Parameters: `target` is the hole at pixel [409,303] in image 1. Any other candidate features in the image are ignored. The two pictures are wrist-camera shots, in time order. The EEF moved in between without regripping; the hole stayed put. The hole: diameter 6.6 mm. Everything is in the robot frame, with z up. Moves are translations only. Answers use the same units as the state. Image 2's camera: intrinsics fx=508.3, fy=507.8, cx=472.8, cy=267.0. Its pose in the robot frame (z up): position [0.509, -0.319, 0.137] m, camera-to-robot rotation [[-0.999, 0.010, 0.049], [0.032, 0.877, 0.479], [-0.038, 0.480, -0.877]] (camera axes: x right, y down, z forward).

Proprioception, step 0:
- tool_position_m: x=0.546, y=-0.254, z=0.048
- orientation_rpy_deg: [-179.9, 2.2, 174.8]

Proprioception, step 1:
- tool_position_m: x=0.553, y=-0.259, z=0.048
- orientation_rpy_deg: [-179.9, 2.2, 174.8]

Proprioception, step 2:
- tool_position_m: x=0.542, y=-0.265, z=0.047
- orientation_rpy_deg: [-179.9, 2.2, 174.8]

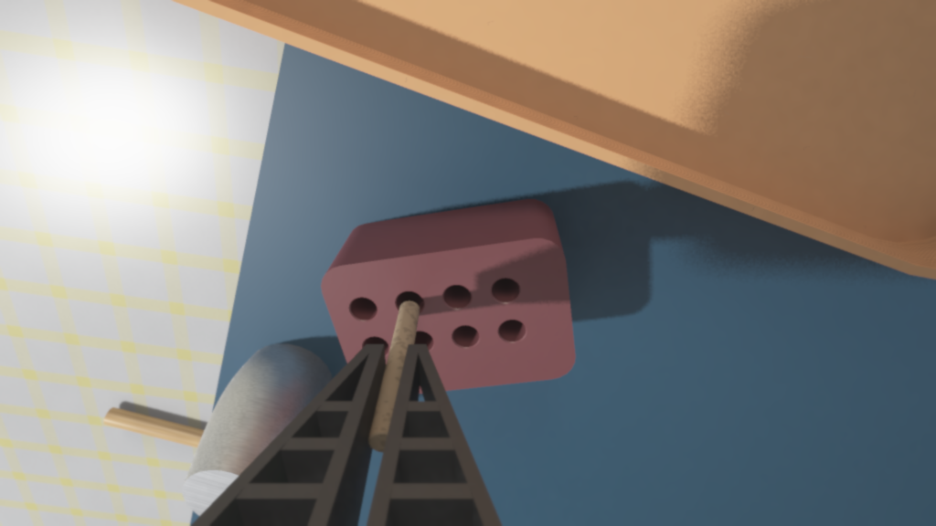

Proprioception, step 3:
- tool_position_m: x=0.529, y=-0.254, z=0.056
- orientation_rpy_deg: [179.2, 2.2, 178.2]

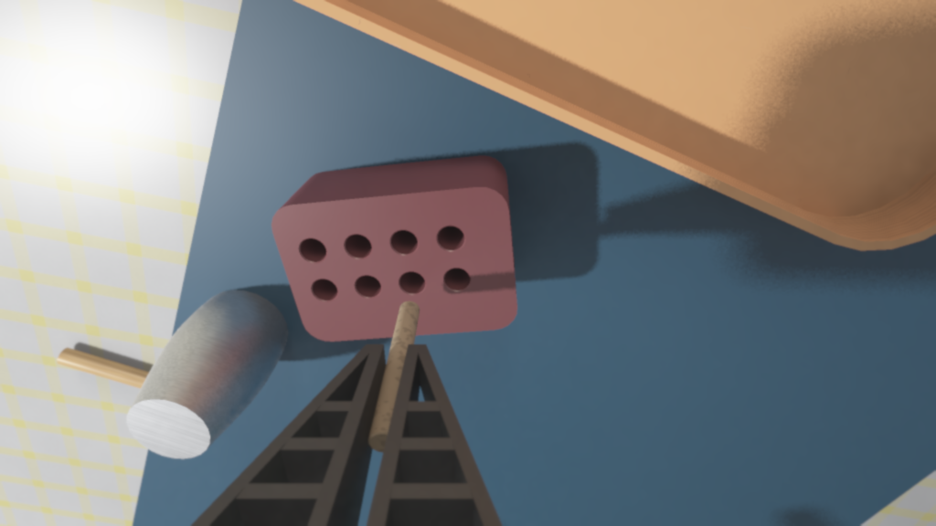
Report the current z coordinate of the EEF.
0.056
